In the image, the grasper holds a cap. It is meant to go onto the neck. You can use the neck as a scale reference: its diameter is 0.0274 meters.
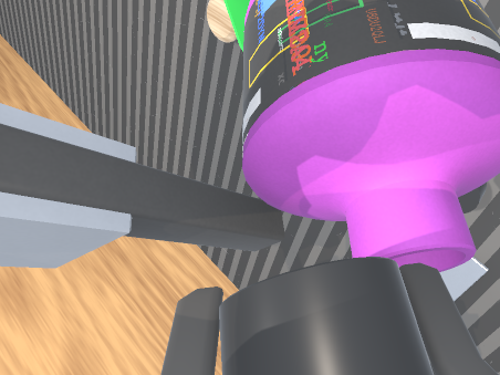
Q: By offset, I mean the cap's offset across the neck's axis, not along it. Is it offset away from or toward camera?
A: Toward
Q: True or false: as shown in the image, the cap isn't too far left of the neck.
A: False
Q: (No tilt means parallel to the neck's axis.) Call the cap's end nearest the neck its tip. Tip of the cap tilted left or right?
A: Left
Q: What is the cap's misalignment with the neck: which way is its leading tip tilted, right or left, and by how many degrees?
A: Left, 5.8 degrees
